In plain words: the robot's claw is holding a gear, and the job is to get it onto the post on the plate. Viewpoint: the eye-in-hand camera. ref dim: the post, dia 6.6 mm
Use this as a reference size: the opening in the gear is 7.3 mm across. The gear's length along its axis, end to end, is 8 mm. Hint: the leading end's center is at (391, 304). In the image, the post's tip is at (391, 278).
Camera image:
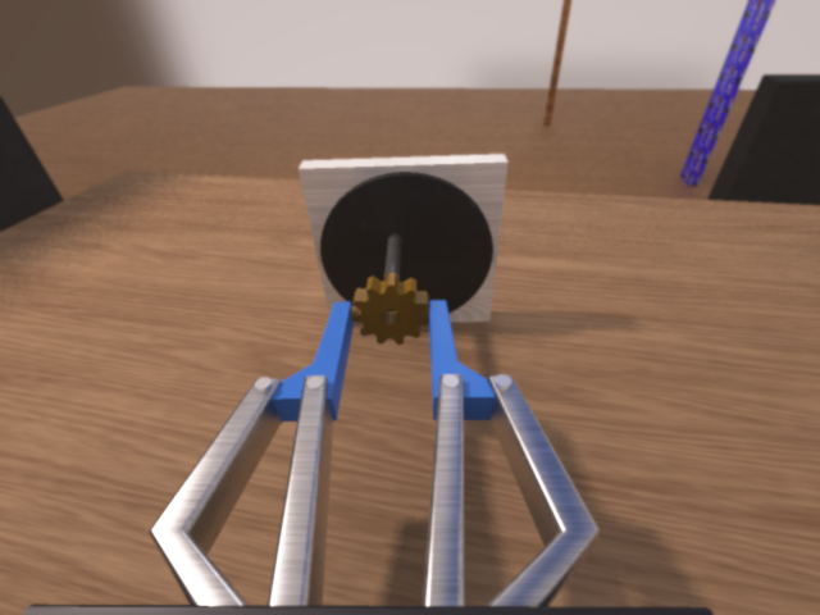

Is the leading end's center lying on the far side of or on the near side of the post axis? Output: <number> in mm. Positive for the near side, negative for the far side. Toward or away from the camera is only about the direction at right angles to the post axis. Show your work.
Leading end at (391, 304), post at (391, 278)
Gap along the axis ≈ 21.5 mm
Pushed straight on, it lands at (393, 273)
Its miss has a component of 5.5 px to the near side
Scale that way ≈ 1.91 px/mm
Offset = 5.5 / 1.91 = 2.9 mm
So: 2.9
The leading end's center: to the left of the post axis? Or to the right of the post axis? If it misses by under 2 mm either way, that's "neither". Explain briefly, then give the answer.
Leading end at (391, 304), post at (391, 278)
Gap along the axis ≈ 21.5 mm
Pushed straight on, it lands at (393, 273)
Its miss has a component of 1.7 px right
Scale that way ≈ 2.32 px/mm
Offset = 1.7 / 2.32 = 0.7 mm
So: neither
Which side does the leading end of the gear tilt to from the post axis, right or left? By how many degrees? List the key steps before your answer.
Leading end at (391, 304)
10 mm back along its center line: (390, 321)
If it were straight, that would be at (390, 321)
The difference has a component of 0.0 px left
At about 2.71 px/mm, that's 0.0 / 2.71 = 0.0 mm
Its tail end leans asin(0.0 / 10) = 0° that way
So: 0°
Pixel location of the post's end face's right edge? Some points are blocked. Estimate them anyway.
(399, 279)
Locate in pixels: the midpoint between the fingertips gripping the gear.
(390, 312)
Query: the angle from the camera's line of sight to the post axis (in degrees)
35
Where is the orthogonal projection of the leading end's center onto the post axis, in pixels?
(389, 310)
